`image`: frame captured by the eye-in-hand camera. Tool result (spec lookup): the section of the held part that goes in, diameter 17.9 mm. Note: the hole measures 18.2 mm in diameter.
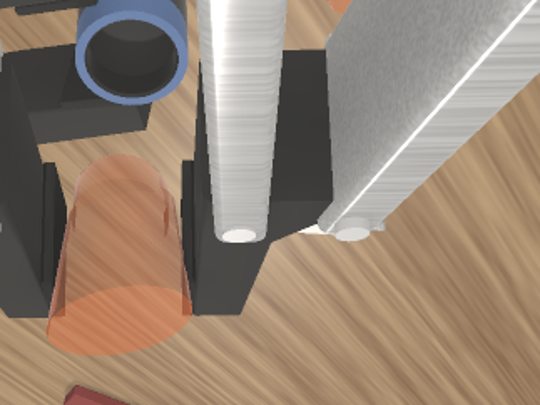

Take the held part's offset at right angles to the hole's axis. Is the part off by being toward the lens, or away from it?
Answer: Away from the lens, 2.9 mm.

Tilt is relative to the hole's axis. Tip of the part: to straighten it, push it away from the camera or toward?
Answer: Toward

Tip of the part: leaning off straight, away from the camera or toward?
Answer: Away

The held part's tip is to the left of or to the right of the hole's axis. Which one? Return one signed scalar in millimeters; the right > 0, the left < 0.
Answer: -1.5

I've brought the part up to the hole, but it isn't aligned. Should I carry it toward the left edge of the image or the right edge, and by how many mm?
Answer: The right edge, 1.5 mm

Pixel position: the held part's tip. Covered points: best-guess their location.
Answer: (121, 194)

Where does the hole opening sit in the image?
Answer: (131, 60)

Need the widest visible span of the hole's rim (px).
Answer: 88

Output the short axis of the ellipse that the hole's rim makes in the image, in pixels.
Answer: 73

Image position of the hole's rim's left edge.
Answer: (87, 59)

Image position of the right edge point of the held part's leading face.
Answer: (165, 195)

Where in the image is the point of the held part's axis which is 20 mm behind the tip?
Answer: (119, 257)

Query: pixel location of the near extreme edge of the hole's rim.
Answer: (132, 22)

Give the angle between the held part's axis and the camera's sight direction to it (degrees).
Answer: 32

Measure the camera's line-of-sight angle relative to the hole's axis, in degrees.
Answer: 40

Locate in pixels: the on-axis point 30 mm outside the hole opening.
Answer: (129, 169)

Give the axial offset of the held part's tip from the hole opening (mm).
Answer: 33.5

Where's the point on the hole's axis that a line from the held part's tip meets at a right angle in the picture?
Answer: (129, 183)

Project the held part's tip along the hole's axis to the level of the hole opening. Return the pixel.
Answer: (124, 72)

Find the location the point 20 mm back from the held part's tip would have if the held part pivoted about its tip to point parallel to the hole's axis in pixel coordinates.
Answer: (118, 279)
